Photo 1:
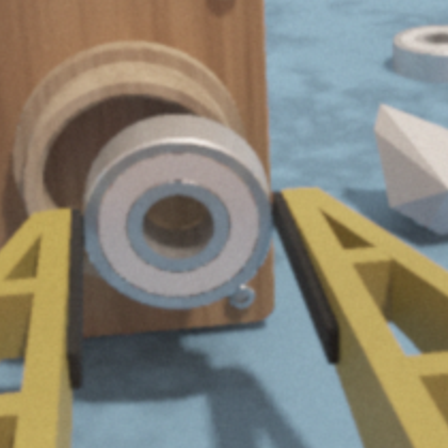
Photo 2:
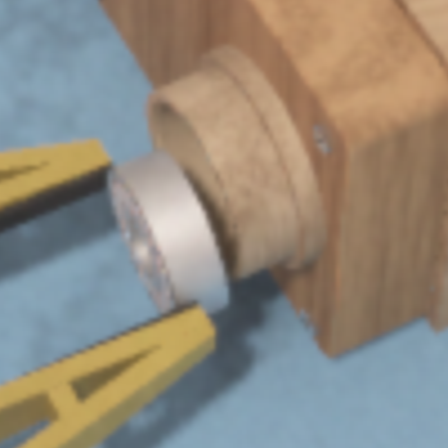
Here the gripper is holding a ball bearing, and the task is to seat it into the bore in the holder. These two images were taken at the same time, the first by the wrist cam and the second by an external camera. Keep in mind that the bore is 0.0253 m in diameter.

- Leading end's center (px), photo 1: (176, 199)
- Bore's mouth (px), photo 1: (133, 185)
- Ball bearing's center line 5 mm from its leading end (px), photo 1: (177, 216)
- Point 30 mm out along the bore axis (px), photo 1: (144, 292)
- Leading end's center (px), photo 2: (191, 228)
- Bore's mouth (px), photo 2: (193, 186)
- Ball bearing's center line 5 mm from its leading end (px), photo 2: (160, 241)
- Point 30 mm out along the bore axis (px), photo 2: (7, 268)
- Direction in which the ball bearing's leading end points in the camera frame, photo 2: [0.92, -0.36, 0.17]
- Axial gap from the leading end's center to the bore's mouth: 3.2 mm
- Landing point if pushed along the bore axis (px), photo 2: (211, 219)
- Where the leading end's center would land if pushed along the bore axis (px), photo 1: (174, 189)

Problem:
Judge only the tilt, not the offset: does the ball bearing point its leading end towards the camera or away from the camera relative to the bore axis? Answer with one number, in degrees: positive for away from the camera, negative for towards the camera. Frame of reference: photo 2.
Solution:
-4

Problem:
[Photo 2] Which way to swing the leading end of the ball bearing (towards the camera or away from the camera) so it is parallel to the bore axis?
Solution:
Away

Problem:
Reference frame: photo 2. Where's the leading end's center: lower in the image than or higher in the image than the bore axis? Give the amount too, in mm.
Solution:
Lower, 5.5 mm

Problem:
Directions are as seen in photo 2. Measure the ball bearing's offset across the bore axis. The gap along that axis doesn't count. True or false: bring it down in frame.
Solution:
False

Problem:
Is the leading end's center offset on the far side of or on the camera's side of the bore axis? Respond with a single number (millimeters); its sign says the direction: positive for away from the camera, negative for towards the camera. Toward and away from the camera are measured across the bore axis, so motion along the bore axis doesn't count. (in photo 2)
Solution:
-1.8

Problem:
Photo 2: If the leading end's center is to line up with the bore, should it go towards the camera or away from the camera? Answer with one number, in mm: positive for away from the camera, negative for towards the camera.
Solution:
1.8

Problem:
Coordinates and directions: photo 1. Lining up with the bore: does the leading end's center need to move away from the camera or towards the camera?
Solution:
Towards

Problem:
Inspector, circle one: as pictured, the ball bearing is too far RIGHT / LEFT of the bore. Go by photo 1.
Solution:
Right

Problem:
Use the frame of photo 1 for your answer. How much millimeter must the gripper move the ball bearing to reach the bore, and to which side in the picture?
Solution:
5.5 mm to the left
